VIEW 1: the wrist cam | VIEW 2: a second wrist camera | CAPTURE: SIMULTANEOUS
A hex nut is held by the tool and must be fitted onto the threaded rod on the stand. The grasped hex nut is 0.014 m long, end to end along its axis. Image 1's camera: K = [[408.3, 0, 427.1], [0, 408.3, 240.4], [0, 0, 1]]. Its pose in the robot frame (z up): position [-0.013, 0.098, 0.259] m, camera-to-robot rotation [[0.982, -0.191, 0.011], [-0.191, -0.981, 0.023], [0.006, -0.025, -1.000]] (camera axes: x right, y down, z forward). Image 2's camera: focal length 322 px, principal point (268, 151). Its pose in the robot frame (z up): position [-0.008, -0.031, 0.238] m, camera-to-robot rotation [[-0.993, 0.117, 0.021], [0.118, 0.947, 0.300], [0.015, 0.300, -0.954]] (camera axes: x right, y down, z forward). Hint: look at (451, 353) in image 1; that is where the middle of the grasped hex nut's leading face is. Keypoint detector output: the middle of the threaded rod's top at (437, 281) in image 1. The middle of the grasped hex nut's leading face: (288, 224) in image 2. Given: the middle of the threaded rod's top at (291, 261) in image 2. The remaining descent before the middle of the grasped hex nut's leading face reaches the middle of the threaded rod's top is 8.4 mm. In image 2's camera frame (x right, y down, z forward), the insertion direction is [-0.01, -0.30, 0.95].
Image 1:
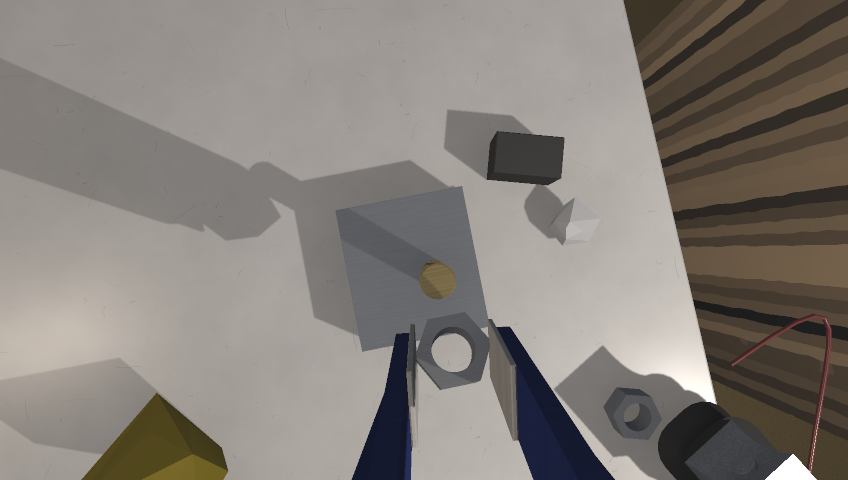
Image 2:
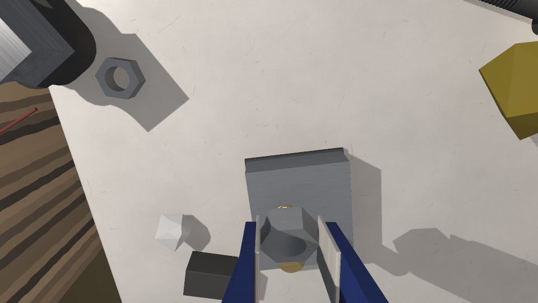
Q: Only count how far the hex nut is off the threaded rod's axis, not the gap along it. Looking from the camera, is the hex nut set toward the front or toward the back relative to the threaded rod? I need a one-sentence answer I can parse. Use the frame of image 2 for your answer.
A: It is set toward the front.

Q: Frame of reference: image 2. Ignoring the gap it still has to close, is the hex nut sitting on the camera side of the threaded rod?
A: Yes

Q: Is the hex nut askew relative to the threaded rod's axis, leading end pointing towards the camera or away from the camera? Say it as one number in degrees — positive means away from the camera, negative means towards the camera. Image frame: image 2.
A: -21

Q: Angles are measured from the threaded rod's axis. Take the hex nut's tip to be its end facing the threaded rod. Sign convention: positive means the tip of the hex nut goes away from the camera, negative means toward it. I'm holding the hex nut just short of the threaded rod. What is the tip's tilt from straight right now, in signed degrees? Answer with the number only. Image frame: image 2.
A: -21

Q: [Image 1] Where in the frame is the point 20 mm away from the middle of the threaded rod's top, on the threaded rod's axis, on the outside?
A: (439, 285)

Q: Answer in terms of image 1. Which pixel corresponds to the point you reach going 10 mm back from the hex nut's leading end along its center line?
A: (452, 350)

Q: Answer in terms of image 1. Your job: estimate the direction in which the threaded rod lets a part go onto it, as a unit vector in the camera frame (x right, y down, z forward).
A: [-0.01, 0.02, 1.00]

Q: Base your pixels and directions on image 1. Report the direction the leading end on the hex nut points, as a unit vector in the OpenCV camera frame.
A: [-0.01, 0.38, 0.92]

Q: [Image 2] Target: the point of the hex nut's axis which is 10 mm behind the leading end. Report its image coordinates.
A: (288, 240)

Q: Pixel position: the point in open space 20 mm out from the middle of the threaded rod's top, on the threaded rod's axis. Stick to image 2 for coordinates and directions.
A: (294, 286)

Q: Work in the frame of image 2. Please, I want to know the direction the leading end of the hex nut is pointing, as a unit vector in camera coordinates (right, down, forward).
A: [0.01, -0.62, 0.78]

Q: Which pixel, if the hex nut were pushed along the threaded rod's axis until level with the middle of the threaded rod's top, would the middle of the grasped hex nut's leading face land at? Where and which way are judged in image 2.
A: (287, 215)

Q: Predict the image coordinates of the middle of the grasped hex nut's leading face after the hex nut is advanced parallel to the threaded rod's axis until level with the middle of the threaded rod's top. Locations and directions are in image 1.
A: (450, 348)
